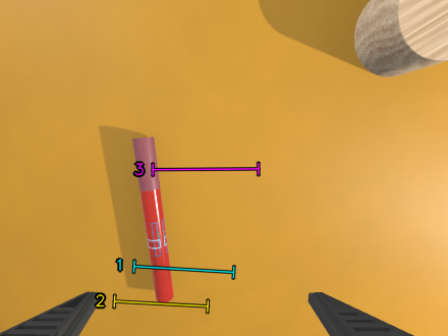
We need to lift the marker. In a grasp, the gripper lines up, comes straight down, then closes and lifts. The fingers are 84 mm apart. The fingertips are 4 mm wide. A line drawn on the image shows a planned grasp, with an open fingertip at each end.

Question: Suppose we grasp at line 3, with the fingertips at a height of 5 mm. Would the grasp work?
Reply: No
